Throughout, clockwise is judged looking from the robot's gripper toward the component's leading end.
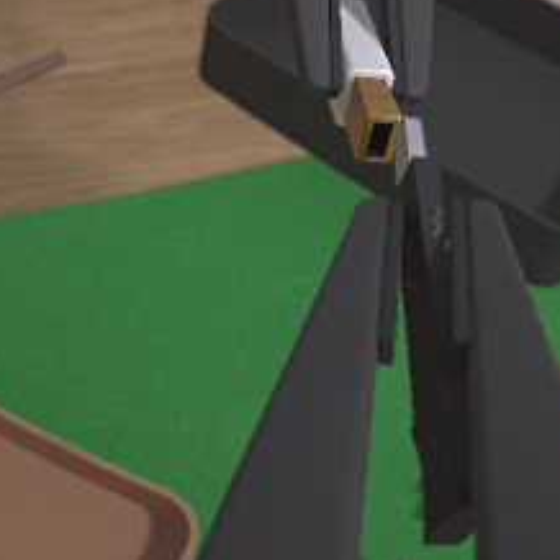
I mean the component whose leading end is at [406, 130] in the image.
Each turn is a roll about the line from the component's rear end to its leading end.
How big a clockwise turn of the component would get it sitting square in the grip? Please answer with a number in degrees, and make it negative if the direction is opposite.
-18
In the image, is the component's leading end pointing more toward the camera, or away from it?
away
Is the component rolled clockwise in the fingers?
yes
